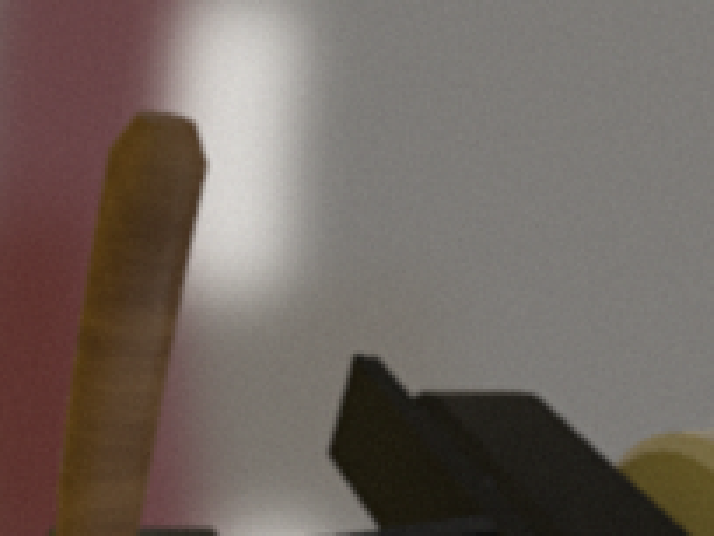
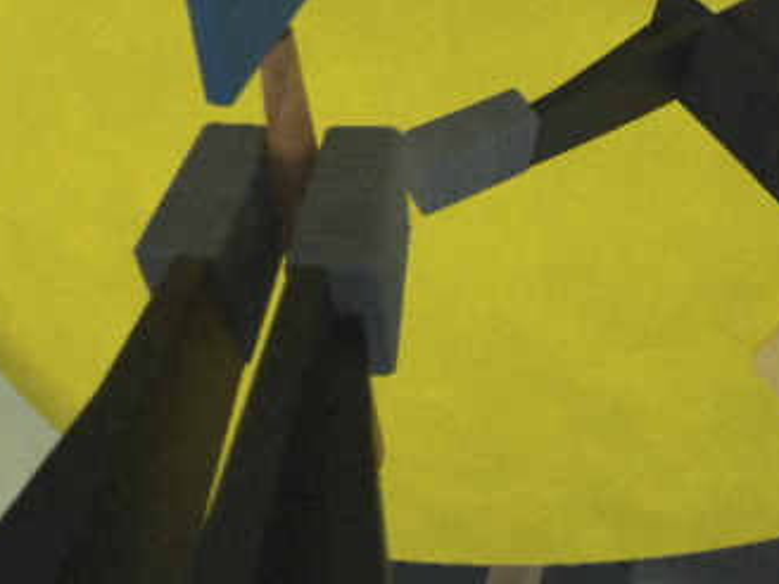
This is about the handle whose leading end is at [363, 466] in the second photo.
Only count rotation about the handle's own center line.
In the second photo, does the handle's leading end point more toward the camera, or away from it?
Away
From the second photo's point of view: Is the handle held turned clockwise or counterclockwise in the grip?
Clockwise
